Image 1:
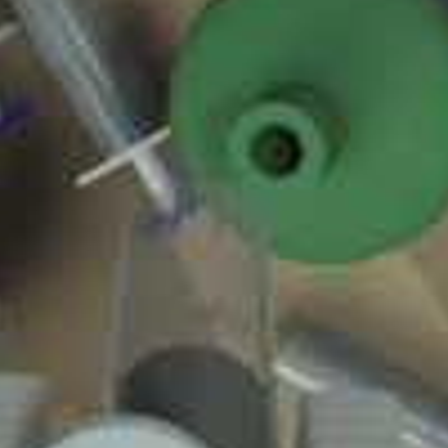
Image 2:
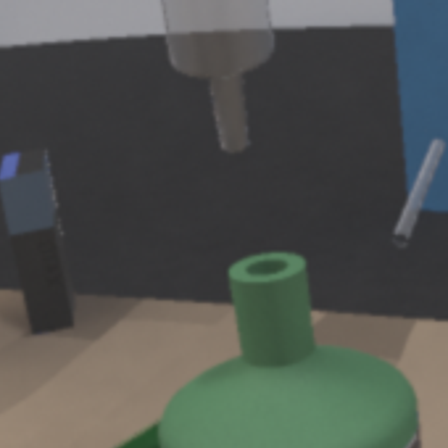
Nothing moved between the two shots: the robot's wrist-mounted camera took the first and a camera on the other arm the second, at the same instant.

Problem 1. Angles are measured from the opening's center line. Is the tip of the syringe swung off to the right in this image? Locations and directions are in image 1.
No.

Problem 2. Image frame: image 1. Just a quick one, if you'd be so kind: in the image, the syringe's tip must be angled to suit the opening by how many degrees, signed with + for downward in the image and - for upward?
+11°

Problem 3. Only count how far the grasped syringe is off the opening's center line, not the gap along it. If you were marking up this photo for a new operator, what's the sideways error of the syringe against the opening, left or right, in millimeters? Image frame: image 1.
Left, 4.6 mm
